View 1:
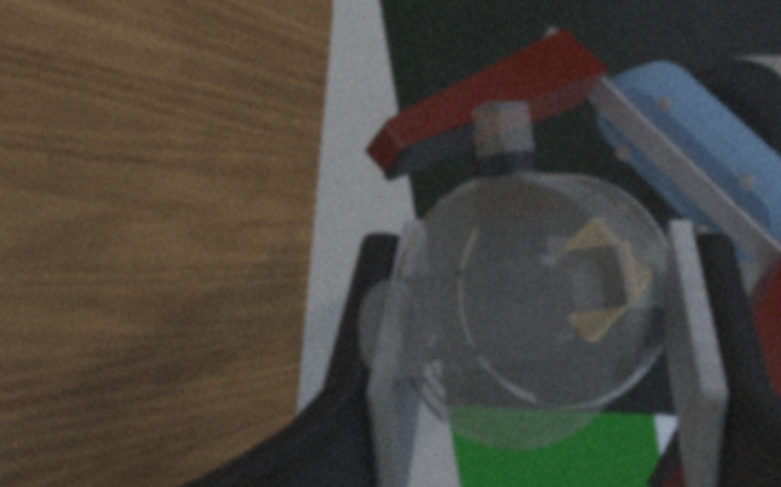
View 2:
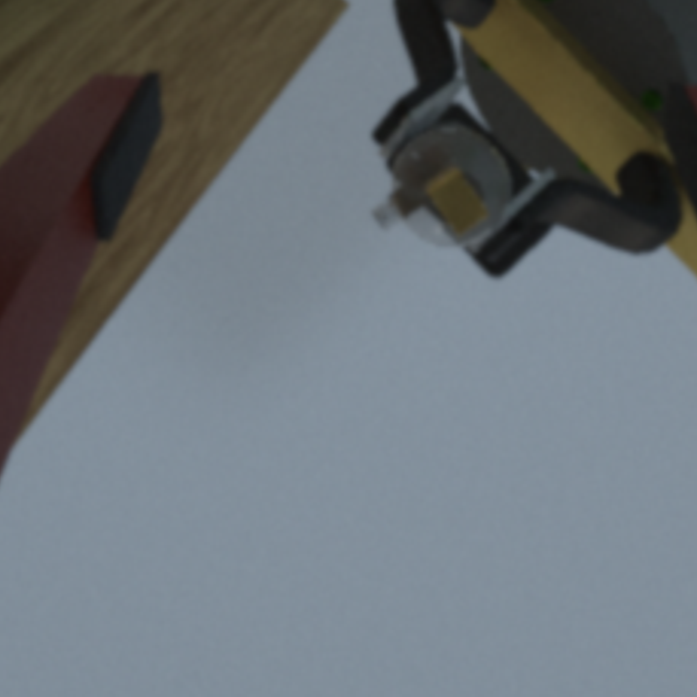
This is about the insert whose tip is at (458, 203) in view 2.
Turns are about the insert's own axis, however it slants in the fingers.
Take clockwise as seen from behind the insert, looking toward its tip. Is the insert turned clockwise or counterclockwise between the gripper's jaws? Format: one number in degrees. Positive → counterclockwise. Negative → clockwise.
8
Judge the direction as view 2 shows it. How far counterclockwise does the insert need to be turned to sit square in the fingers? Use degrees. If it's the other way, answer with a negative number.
8
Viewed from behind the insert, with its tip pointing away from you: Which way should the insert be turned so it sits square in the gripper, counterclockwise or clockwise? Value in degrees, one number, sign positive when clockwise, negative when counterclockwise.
8
